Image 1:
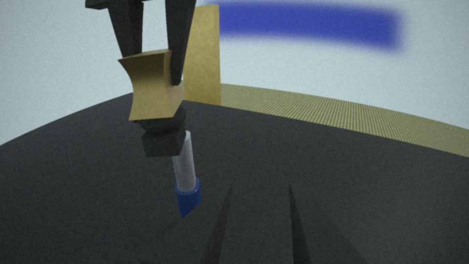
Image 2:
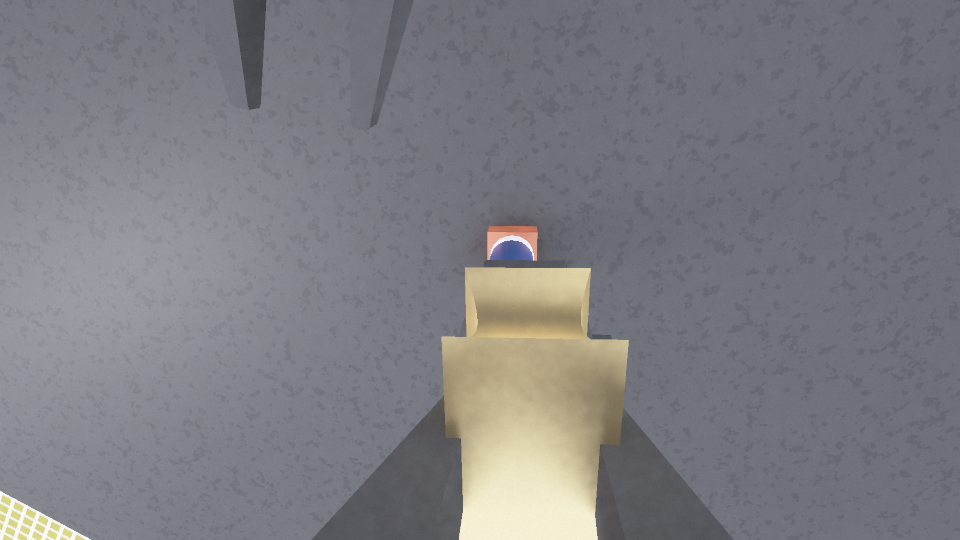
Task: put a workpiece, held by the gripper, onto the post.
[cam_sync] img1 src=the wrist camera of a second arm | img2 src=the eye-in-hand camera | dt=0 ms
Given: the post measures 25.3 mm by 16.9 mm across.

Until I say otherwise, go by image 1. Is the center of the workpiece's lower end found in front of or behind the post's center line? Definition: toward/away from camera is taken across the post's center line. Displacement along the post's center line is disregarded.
in front
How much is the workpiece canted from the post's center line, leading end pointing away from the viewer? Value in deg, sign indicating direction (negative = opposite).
1
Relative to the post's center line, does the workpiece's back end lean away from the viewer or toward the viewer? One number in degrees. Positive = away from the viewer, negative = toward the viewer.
-1
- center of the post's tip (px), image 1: [180, 136]
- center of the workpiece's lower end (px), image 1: [167, 144]
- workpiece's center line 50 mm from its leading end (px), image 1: [156, 82]
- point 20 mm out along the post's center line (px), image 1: [177, 114]
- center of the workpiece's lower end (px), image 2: [523, 311]
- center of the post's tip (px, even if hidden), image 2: [501, 357]
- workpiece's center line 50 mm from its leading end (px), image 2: [527, 397]
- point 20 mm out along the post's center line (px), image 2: [498, 390]
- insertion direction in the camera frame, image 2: [0.11, -0.31, 0.94]
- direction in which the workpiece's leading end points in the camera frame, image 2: [0.08, -0.29, 0.95]
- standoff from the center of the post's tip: 1.2 mm
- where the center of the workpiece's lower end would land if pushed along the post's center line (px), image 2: [523, 310]
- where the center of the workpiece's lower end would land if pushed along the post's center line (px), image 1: [167, 146]
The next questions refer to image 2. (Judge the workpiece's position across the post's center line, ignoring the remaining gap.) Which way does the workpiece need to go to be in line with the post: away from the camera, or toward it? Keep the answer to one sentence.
It needs to go away from the camera.
